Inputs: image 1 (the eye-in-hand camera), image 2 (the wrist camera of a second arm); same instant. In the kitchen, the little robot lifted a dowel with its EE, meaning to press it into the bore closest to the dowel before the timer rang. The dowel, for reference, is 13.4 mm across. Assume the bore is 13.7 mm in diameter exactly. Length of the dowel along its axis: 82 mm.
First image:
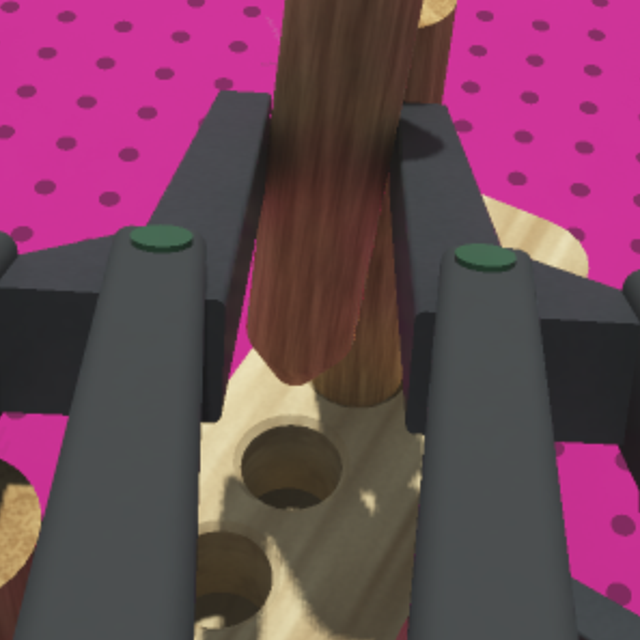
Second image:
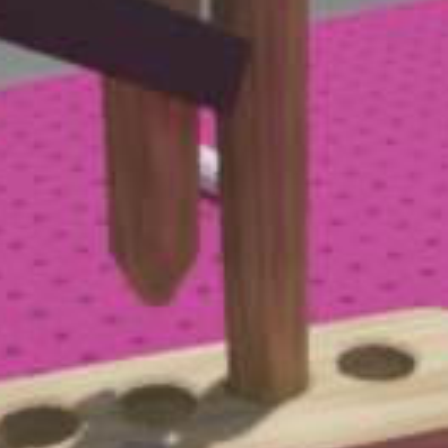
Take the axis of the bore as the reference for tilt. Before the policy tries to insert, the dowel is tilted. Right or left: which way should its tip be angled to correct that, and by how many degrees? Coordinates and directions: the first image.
Right, 4 degrees
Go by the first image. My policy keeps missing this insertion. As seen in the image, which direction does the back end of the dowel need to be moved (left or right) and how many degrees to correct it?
Left, 4 degrees
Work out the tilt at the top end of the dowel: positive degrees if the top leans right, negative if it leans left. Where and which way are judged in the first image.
+4°
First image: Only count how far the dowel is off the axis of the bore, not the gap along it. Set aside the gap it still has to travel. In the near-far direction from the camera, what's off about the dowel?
It's too far from the camera.
